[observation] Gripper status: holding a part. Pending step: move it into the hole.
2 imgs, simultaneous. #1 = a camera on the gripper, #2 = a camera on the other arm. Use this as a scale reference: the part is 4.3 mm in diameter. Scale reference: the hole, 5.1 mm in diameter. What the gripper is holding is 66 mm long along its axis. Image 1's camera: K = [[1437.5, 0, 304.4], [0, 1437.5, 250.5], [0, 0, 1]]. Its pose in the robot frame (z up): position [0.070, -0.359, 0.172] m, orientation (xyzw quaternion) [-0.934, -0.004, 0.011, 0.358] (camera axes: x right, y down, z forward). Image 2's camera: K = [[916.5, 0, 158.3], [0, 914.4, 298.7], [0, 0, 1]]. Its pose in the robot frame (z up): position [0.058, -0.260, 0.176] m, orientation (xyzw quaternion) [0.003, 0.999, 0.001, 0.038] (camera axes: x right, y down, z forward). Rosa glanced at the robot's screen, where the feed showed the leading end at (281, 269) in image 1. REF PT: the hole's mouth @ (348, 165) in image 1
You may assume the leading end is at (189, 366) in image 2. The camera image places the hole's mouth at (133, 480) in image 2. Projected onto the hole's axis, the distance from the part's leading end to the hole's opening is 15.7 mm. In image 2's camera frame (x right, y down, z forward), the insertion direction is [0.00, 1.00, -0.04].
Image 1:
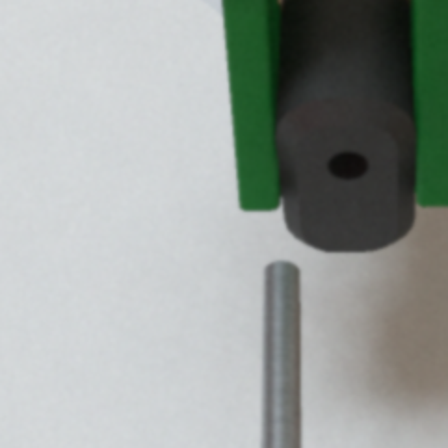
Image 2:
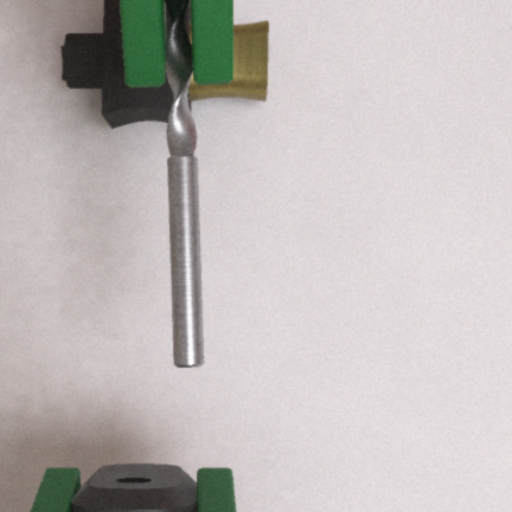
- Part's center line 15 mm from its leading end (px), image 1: (281, 375)
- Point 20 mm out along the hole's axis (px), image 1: (348, 296)
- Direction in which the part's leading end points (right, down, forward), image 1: [-0.01, -0.75, 0.66]
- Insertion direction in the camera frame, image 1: [0.02, -0.77, 0.64]
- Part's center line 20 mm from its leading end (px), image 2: (184, 223)
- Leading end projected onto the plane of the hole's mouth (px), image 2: (189, 480)
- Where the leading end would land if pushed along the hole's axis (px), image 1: (285, 169)
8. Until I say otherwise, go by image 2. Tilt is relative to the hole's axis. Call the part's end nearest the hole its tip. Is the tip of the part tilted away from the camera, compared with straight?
Yes
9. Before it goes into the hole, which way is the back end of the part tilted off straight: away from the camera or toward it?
The back end is tilted 1.6° toward the camera.
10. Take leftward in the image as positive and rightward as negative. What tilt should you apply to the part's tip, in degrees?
1.6°
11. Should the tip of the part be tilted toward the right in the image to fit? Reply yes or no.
no
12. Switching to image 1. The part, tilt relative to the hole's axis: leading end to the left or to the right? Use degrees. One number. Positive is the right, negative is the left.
-1.4
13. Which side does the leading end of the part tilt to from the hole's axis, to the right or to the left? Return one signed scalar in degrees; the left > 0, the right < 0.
1.4
